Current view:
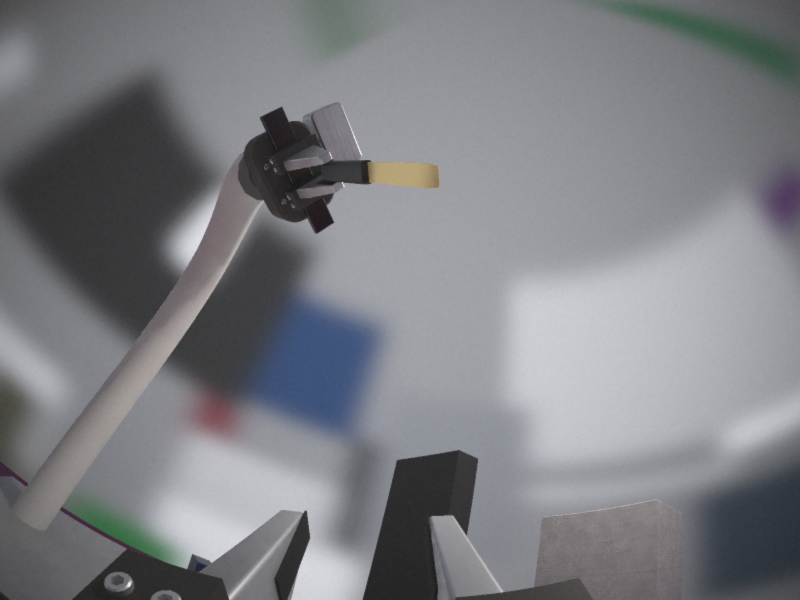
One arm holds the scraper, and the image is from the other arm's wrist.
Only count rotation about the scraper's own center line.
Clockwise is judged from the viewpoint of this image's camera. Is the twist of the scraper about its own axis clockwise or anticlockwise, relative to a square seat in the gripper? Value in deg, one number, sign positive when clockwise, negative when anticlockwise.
18
